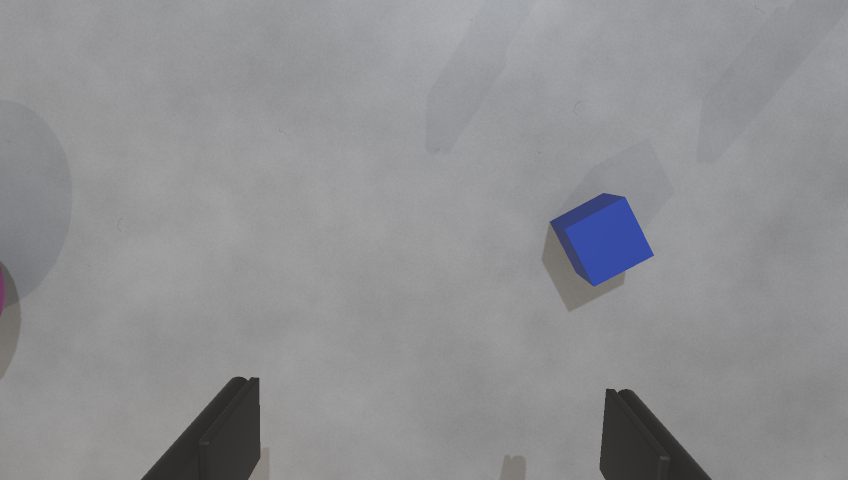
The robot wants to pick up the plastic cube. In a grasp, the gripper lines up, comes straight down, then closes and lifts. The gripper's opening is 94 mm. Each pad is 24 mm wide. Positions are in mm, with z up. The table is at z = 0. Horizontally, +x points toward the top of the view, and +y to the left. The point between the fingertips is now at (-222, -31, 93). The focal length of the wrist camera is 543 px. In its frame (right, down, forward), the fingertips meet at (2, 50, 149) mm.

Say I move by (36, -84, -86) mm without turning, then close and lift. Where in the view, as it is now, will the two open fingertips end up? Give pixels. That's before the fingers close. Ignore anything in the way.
(517, 242) and (740, 249)

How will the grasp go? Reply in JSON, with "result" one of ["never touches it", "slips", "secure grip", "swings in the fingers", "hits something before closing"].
{"result": "secure grip"}

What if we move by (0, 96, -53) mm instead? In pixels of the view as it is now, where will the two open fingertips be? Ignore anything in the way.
(47, 349) and (298, 357)

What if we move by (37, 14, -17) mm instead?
(224, 271) and (541, 281)

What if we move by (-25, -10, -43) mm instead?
(328, 427) and (589, 435)
